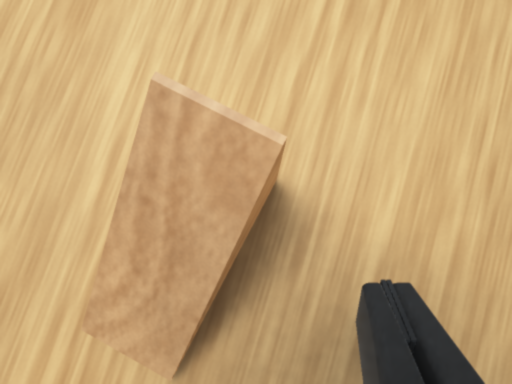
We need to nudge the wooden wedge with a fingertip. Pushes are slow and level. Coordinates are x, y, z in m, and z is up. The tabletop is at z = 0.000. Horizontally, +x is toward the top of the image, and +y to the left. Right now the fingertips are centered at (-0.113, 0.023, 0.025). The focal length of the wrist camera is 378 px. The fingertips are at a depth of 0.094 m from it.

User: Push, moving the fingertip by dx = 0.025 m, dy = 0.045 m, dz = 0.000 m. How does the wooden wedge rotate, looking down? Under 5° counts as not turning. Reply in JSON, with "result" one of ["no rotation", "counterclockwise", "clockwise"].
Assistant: {"result": "counterclockwise"}

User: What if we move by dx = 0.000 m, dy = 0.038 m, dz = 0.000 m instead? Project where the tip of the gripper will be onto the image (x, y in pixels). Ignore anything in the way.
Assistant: (228, 299)
